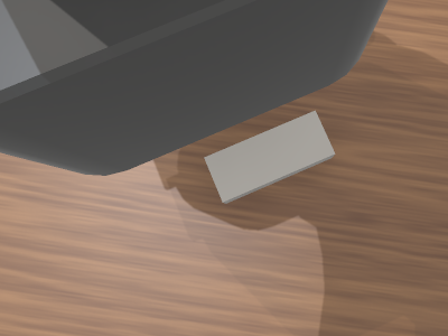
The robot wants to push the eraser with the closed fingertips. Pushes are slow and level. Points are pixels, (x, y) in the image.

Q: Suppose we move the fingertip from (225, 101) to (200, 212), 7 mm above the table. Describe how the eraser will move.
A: It slides, and turns counterclockwise by about 35° (seen from above).
